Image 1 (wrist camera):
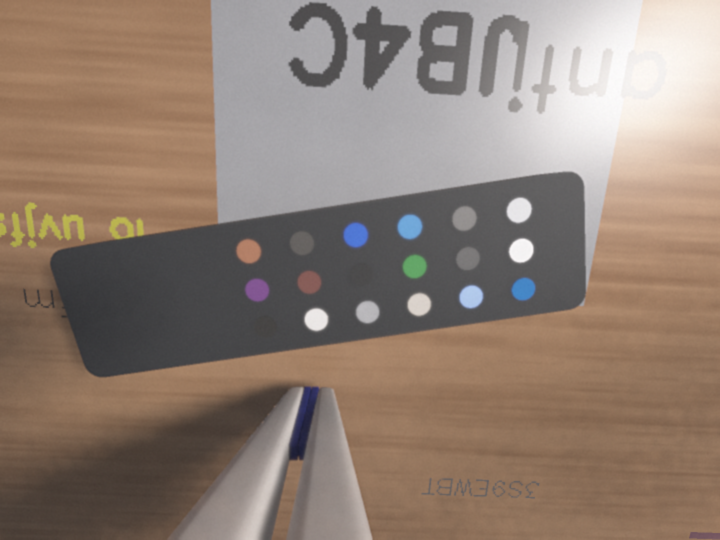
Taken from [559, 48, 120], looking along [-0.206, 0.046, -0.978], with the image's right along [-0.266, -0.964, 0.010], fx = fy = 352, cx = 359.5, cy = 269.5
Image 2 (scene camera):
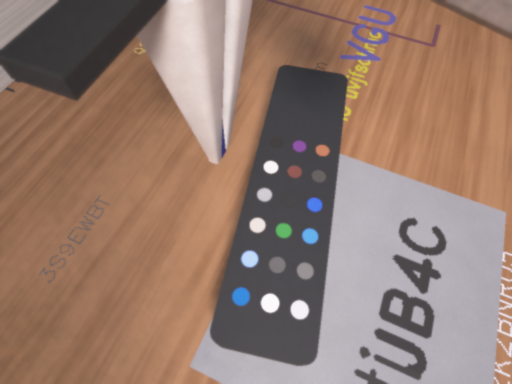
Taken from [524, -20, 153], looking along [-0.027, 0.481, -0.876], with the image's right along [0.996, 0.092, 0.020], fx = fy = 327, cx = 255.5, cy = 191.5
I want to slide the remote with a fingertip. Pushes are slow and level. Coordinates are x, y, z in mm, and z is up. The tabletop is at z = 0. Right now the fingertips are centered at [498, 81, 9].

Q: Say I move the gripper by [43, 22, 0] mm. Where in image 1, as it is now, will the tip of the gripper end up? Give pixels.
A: [209, 294]

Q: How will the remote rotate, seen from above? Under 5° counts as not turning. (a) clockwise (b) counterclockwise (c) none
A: a
